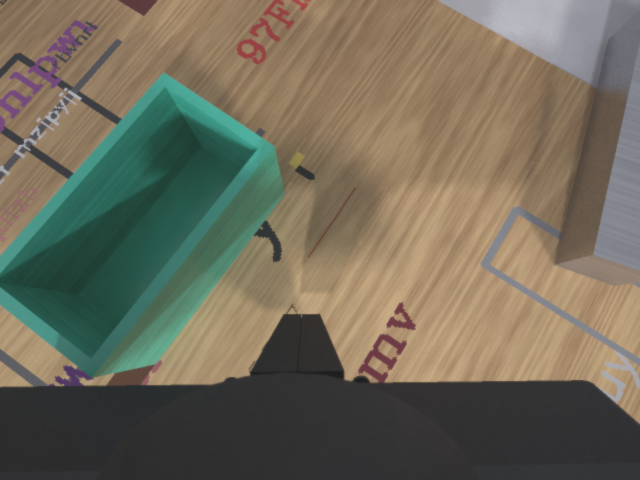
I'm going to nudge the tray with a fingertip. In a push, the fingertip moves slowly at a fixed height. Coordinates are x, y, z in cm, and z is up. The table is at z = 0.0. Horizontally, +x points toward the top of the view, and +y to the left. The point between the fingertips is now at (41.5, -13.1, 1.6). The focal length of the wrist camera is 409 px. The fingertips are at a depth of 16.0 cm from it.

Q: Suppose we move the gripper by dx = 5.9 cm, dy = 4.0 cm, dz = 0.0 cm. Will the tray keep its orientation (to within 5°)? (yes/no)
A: no

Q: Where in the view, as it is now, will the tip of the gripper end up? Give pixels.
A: (208, 184)

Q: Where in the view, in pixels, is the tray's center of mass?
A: (163, 233)

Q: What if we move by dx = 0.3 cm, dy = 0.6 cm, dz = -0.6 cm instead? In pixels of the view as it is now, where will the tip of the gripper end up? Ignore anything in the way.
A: (286, 322)
